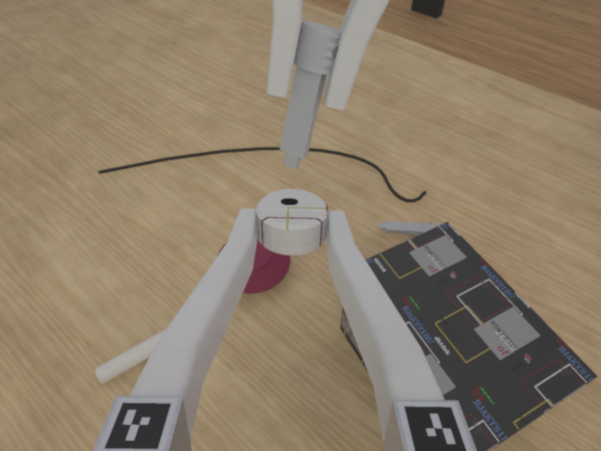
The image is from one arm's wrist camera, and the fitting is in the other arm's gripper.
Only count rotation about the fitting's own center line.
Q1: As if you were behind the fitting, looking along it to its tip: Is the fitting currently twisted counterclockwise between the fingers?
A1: no
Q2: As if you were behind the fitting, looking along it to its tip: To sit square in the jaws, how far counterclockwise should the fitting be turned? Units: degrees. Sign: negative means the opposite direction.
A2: 23
